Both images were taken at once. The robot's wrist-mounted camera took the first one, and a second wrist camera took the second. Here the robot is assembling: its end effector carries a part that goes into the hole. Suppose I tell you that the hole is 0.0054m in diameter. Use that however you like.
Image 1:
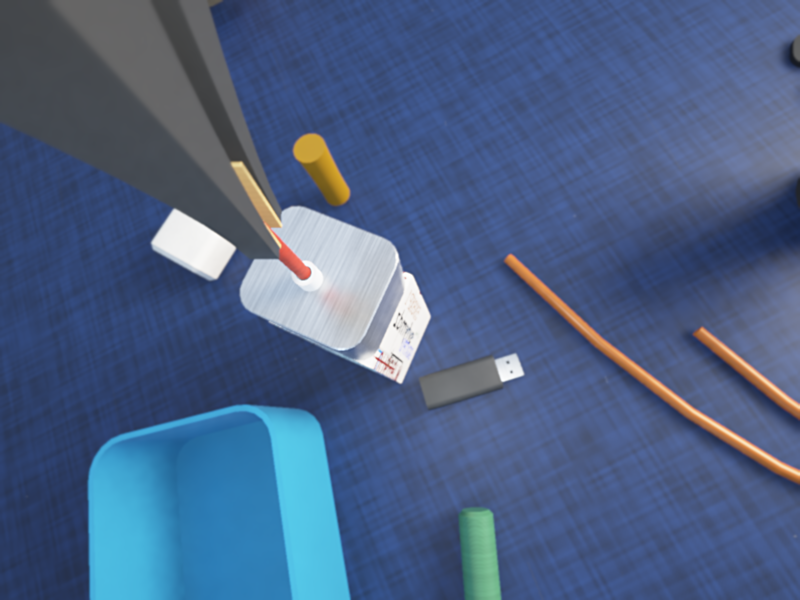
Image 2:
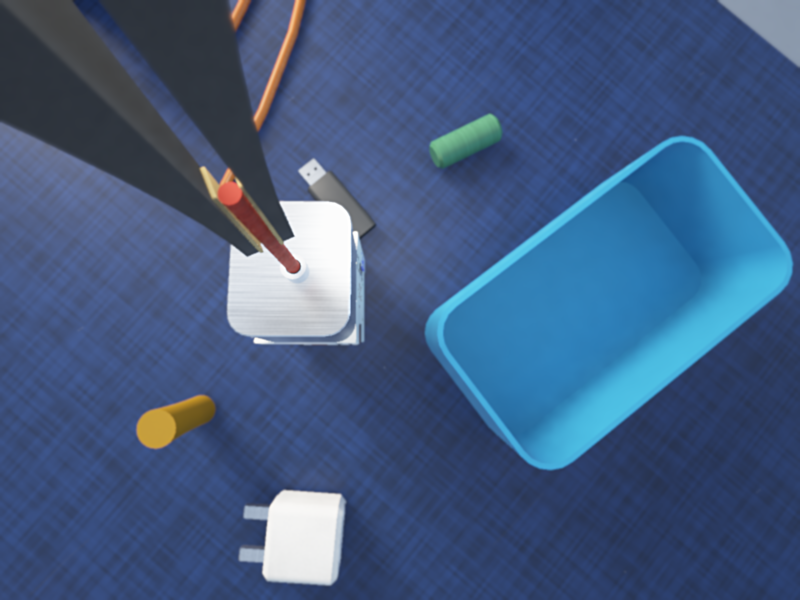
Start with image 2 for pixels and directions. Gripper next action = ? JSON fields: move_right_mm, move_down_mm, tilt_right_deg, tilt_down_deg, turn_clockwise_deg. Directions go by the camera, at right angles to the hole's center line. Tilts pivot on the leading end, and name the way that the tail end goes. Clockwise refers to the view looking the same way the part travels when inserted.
{"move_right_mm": 0.0, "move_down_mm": 0.0, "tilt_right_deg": 0, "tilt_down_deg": 0, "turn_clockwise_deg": 0}
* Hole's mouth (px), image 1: [303, 273]
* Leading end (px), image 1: [303, 272]
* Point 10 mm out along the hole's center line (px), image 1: [294, 263]
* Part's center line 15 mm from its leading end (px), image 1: [288, 257]
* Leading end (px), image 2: [292, 266]
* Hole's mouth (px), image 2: [293, 266]
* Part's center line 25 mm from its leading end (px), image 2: [274, 245]
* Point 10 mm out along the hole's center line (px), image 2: [286, 258]
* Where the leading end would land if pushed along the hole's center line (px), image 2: [293, 266]
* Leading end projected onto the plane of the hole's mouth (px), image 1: [303, 273]
